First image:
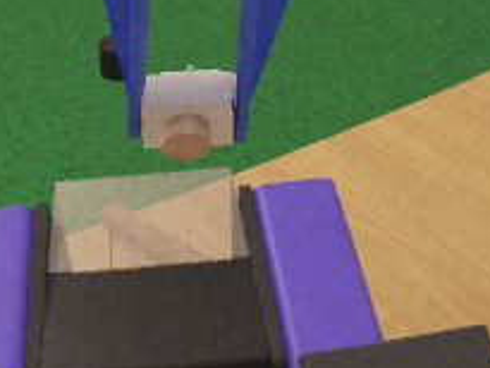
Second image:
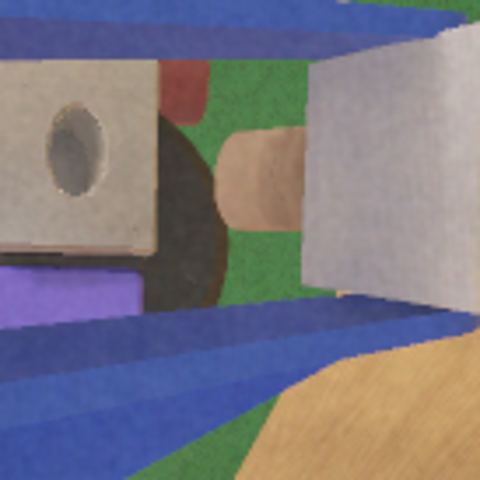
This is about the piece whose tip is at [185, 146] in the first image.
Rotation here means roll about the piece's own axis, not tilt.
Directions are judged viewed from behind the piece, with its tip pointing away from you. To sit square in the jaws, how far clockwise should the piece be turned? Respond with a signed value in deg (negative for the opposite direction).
-6
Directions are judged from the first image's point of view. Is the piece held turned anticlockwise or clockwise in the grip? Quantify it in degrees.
Anticlockwise, 6°
